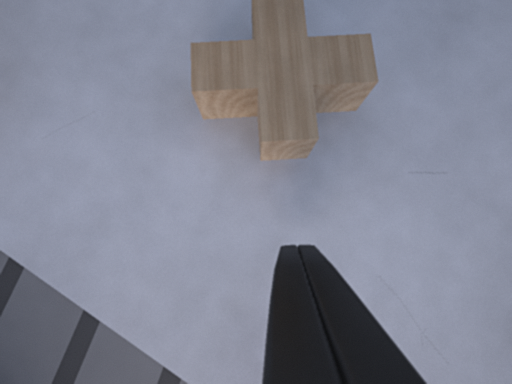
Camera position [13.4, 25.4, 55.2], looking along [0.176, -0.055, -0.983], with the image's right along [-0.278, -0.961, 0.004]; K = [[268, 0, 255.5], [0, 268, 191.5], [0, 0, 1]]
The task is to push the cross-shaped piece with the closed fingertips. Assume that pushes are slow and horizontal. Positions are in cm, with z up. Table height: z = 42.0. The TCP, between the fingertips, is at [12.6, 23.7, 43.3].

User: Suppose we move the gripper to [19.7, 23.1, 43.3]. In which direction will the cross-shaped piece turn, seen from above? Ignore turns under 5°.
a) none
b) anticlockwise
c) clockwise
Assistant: c

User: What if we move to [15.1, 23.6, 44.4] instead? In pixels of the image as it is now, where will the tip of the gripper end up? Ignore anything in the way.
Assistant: [285, 190]
